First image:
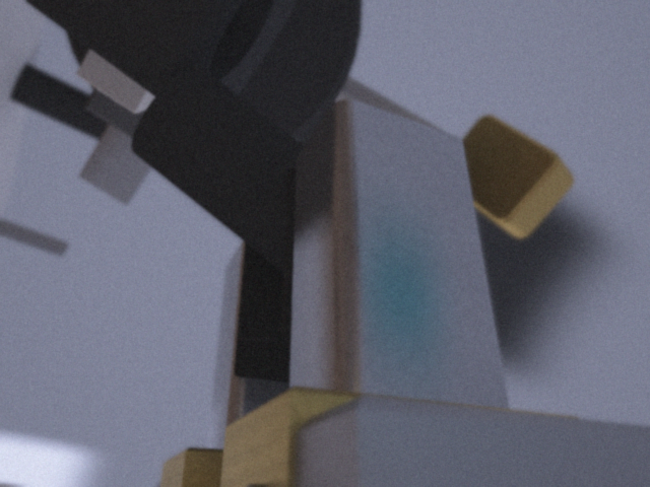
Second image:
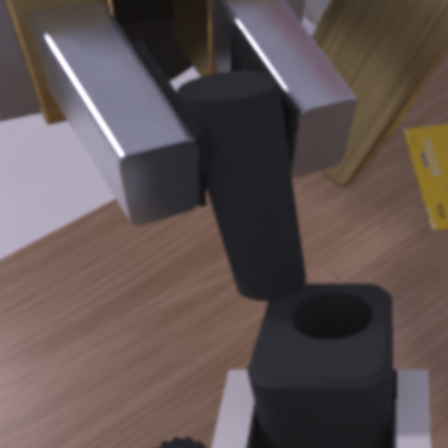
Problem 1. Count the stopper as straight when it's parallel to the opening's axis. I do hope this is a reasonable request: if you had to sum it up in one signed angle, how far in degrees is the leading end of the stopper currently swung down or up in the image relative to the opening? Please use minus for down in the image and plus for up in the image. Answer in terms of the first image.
+2°

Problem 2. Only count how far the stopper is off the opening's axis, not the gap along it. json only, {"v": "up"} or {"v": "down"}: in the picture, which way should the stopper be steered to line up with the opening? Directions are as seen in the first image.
{"v": "up"}

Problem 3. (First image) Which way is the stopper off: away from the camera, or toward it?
toward
